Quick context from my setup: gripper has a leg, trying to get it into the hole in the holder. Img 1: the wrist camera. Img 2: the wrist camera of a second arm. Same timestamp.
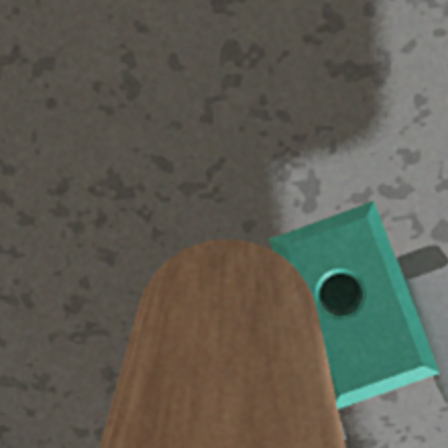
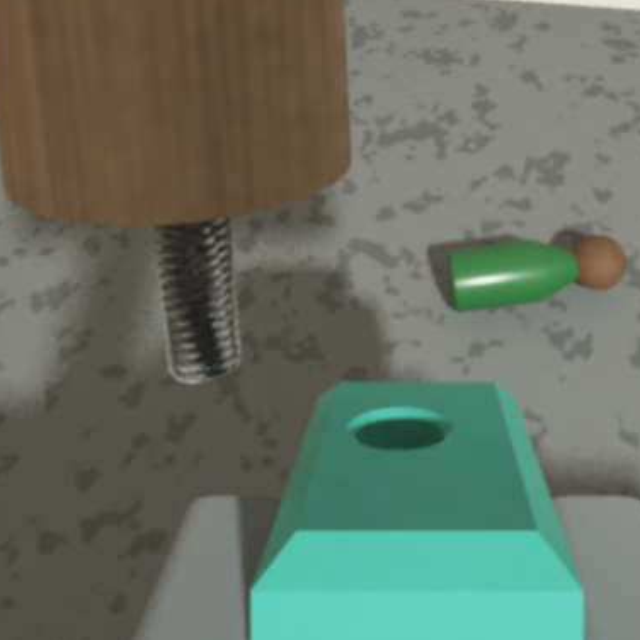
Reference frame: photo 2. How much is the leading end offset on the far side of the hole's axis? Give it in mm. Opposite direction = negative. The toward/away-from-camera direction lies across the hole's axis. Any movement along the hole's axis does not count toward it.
8.7
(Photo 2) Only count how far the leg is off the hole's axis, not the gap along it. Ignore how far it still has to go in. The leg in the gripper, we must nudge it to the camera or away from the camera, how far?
To the camera, 8.7 mm.
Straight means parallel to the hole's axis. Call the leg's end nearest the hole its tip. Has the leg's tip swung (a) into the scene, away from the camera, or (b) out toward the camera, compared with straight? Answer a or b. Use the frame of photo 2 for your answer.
a
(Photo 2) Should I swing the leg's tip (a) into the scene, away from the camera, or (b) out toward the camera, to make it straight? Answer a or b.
b
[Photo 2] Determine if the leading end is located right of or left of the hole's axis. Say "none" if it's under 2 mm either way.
left
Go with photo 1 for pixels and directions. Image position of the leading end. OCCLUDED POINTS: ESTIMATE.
(228, 294)
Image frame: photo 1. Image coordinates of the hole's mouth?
(340, 294)
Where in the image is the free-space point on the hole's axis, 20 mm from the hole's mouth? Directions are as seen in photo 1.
(343, 299)
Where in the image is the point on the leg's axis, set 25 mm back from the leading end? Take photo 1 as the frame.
(226, 344)
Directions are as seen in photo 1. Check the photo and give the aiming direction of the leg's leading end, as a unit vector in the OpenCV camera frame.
[0.00, -0.15, 0.99]
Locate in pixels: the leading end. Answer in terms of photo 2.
(205, 364)
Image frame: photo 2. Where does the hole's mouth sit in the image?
(400, 427)
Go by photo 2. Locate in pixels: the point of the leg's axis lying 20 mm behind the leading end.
(185, 137)
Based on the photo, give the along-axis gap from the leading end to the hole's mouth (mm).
2.9
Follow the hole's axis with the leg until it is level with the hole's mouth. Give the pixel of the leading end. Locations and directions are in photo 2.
(205, 398)
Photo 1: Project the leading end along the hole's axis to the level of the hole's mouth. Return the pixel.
(230, 293)
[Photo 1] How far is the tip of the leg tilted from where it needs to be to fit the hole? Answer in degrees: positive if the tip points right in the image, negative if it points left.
-5°
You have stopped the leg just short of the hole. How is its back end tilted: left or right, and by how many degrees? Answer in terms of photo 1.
Right, 5°
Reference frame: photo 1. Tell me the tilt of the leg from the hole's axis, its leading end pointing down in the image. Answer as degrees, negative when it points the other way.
-13
